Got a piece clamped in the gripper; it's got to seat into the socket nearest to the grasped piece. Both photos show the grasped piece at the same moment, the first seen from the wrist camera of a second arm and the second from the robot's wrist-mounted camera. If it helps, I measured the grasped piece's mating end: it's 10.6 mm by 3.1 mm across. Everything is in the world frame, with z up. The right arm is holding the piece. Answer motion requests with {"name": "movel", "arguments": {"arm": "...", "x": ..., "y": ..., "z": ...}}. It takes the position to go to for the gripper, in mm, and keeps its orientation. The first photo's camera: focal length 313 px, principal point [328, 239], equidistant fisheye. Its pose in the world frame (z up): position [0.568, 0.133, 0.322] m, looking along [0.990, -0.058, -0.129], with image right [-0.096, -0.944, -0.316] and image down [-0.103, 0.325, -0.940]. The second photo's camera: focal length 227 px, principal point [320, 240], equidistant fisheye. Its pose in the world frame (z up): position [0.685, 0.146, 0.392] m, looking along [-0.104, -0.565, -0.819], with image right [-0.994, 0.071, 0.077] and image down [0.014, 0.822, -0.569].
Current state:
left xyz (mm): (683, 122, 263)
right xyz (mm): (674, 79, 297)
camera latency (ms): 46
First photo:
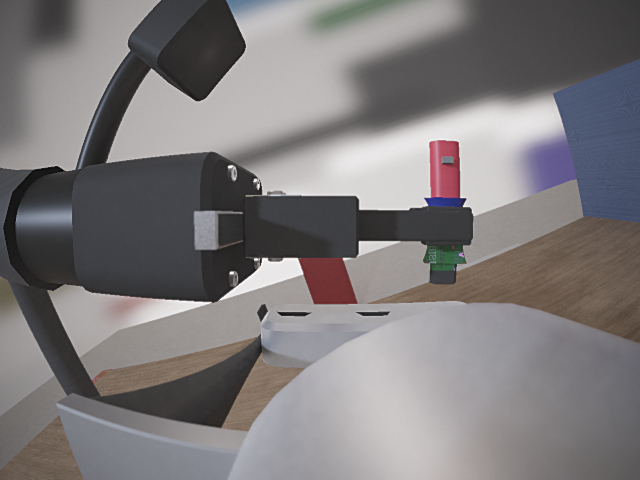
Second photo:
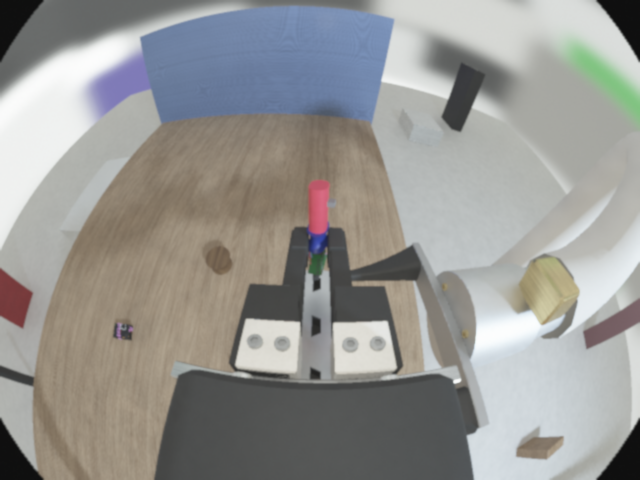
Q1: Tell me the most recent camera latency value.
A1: 46 ms
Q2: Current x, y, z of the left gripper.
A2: (683, 122, 263)
